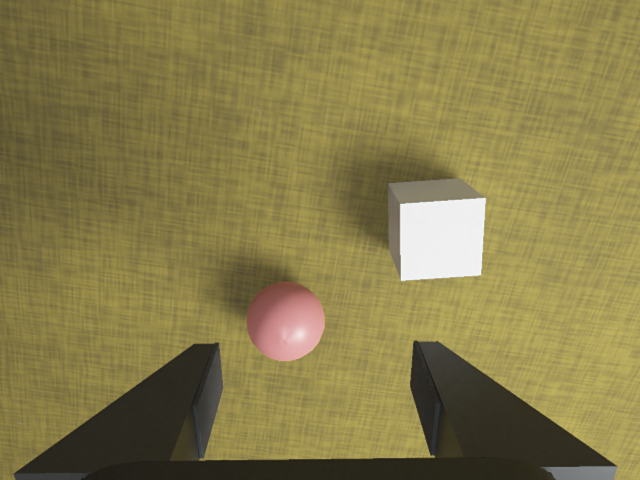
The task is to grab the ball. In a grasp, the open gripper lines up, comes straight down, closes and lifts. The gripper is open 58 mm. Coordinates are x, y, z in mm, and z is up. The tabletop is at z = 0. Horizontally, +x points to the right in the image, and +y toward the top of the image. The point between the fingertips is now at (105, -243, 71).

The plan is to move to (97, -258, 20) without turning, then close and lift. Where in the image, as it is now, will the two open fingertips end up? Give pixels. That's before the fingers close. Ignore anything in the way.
(228, 319) and (366, 318)

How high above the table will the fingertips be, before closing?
20 mm

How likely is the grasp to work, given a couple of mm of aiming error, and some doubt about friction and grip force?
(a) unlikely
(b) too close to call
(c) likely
b

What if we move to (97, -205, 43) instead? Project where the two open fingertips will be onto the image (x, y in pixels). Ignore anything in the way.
(202, 216) and (377, 215)

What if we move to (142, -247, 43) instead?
(338, 326) and (496, 325)

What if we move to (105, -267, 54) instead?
(235, 391) and (397, 390)

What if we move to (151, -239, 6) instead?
(355, 265) and (488, 264)

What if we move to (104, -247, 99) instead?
(196, 446) and (427, 443)

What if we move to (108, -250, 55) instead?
(240, 354) and (409, 352)

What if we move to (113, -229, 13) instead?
(265, 249) and (406, 248)
